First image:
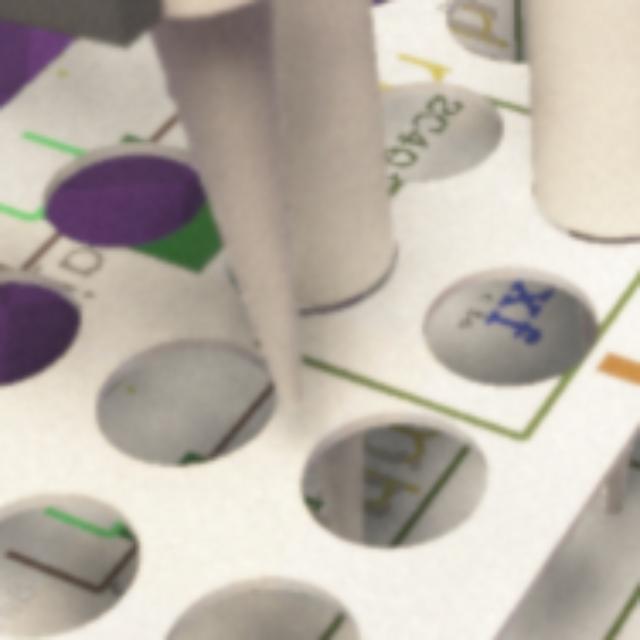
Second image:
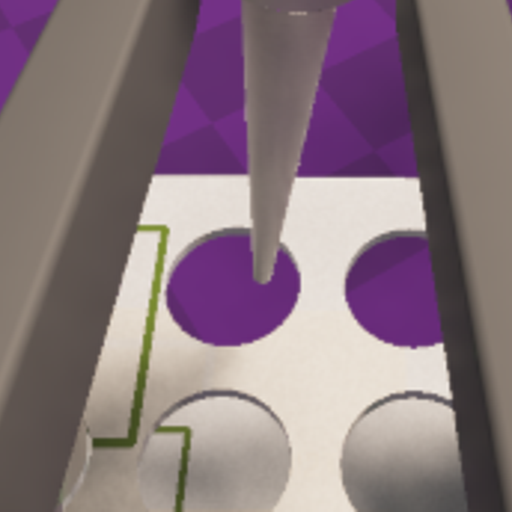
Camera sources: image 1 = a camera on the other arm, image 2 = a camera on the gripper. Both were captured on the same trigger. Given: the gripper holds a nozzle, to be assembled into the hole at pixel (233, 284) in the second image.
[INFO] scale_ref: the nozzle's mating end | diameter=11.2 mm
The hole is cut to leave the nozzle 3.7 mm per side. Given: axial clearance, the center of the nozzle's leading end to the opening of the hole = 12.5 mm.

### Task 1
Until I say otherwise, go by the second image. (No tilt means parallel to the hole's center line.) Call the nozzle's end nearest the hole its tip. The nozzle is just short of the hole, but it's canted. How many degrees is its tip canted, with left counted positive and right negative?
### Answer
+5°

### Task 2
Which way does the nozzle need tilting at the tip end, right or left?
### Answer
Right

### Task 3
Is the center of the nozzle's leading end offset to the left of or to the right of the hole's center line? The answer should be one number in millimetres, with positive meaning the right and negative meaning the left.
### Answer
4

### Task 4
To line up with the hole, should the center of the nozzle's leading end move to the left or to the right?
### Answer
Left

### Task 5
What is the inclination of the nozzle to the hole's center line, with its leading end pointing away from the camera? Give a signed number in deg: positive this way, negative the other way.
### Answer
0

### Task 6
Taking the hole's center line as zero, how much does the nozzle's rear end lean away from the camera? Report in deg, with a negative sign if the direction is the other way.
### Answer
0
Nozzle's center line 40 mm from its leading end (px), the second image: (284, 48)
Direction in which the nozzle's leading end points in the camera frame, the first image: [0.04, 0.63, 0.77]

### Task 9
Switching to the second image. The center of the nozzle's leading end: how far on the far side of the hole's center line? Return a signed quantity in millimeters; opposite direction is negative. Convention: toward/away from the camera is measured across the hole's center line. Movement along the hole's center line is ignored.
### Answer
-8
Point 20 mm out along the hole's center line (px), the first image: (379, 330)
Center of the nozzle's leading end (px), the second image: (262, 275)
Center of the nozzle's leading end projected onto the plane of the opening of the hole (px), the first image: (304, 486)
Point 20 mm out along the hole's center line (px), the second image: (226, 189)
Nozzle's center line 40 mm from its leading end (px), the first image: (224, 76)
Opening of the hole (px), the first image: (394, 478)
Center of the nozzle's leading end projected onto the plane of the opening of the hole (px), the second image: (264, 333)
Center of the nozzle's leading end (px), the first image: (291, 396)

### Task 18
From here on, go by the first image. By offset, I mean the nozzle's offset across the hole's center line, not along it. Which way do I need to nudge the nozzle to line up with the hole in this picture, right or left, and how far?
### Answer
Right, 9 mm

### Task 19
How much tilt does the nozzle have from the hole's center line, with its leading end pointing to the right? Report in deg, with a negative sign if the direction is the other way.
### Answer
2
